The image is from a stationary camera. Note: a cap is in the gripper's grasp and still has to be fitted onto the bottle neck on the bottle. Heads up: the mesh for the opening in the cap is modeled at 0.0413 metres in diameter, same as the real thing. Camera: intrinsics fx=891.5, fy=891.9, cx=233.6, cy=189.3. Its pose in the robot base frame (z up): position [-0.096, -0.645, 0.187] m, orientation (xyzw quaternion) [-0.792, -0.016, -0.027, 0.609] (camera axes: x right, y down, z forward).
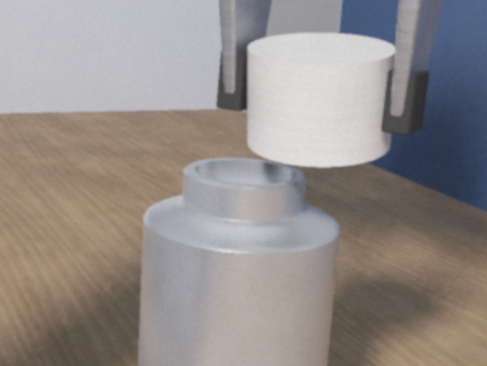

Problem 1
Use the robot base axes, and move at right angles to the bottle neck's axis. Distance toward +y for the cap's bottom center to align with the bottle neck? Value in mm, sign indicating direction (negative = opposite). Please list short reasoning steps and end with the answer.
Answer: Move to the right ≈ -22.7 mm, along [1.00, -0.07, 0.00]
Move further from the camera ≈ 6.5 mm, along [0.07, 1.00, 0.00]
y: -22.7 × -0.07 + 6.5 × 1.0 = 8.1 mm
Final answer: 8.1
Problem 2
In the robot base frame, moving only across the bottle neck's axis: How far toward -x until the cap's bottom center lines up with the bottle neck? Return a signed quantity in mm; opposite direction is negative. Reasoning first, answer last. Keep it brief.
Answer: Move to the right ≈ -22.7 mm, along [1.00, -0.07, 0.00]
Move further from the camera ≈ 6.5 mm, along [0.07, 1.00, 0.00]
x: -22.7 × 1.0 + 6.5 × 0.07 = -22.2 mm
Final answer: 22.2
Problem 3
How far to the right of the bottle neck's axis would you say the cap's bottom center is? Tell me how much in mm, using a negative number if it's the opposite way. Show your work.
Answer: Bottom at (318, 143), bottle neck at (245, 171)
Gap along the axis ≈ 12.4 mm
Pushed straight on, it lands at (315, 181)
Its miss has a component of 70.5 px to the right
Scale that way ≈ 3.11 px/mm
Offset = 70.5 / 3.11 = 22.7 mm
Final answer: 22.7
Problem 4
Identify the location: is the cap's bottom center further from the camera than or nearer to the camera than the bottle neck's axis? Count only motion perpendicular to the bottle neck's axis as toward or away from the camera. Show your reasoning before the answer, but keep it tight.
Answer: Bottom at (318, 143), bottle neck at (245, 171)
Gap along the axis ≈ 12.4 mm
Pushed straight on, it lands at (315, 181)
Its miss has a component of 4.8 px nearer to the camera
Scale that way ≈ 0.74 px/mm
Offset = 4.8 / 0.74 = 6.5 mm
Final answer: Nearer
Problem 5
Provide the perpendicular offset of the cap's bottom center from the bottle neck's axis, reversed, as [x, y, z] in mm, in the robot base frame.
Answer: [-22.1, 8.2, 0.0]
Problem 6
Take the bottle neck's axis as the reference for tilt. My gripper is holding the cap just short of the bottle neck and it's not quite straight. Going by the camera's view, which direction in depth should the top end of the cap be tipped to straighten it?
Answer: Away from the camera
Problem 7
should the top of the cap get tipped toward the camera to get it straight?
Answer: no
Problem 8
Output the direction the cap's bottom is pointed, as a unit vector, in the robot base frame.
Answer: [0.07, 0.11, -0.99]
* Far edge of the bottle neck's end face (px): (248, 158)
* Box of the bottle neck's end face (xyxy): [186, 158, 303, 186]
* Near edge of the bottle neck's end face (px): (241, 185)
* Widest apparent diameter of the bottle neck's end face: 117 px
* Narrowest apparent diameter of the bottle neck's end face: 28 px
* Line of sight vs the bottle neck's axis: 76°
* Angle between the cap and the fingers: 11°
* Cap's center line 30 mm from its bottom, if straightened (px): (326, 47)
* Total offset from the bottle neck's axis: 23.6 mm
